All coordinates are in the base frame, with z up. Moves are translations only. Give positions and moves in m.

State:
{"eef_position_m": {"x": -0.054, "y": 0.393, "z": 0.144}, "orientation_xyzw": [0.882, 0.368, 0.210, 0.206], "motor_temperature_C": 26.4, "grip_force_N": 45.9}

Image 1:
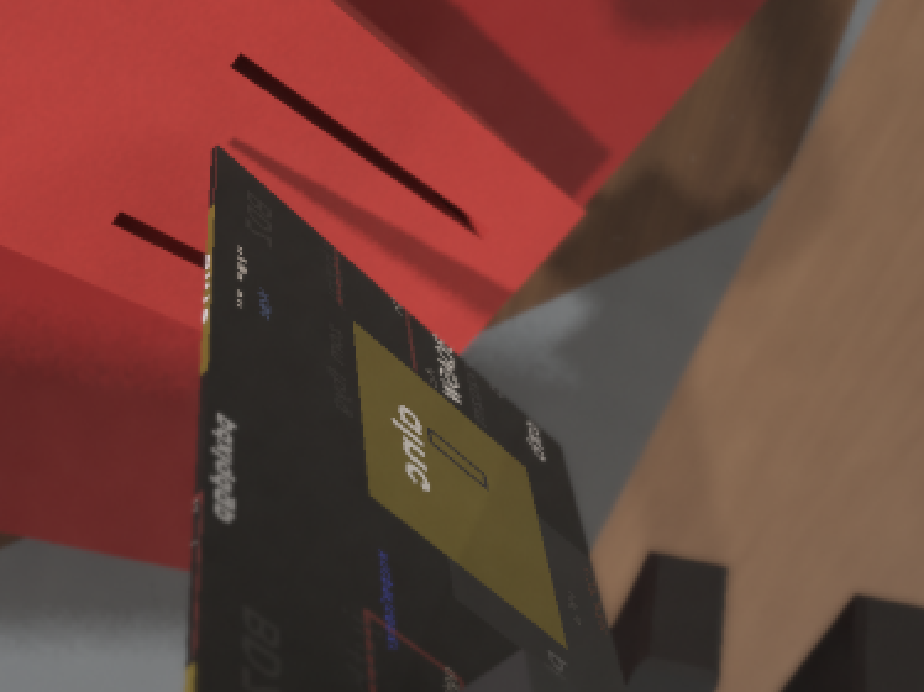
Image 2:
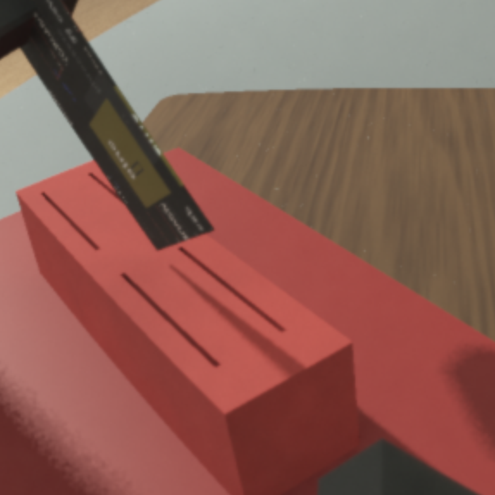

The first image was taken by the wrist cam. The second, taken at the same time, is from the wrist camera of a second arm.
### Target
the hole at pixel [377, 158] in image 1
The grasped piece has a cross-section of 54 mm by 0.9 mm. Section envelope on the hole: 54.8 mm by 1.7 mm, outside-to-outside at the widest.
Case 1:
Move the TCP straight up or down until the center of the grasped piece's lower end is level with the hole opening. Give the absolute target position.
{"x": -0.054, "y": 0.393, "z": 0.127}
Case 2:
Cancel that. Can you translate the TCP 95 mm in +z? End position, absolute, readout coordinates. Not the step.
{"x": -0.054, "y": 0.393, "z": 0.239}
